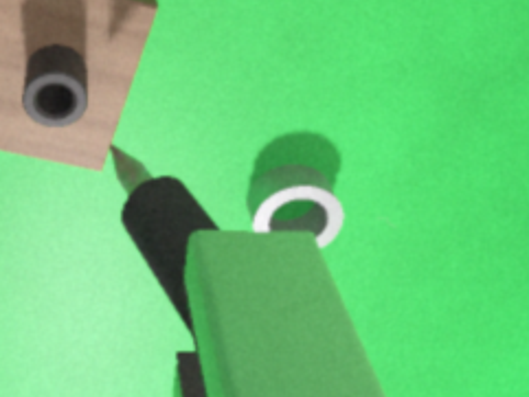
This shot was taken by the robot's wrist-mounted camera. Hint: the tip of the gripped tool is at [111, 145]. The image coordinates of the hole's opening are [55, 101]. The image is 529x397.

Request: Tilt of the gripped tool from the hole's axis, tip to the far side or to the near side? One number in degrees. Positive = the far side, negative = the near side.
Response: -2

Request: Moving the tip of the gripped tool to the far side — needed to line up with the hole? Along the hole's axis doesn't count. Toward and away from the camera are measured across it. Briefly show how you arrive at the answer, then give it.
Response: Tip at [111, 145], hole at [55, 101]
Gap along the axis ≈ 1.9 mm
Pushed straight in, it lands at [111, 139]
Its miss has a component of 40.0 px to the far side
Scale that way ≈ 4.39 px/mm
Offset = 40.0 / 4.39 = 9.1 mm
=> no

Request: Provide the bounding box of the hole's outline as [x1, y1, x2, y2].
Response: [36, 85, 73, 116]

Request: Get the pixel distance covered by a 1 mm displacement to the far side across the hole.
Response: 4.5
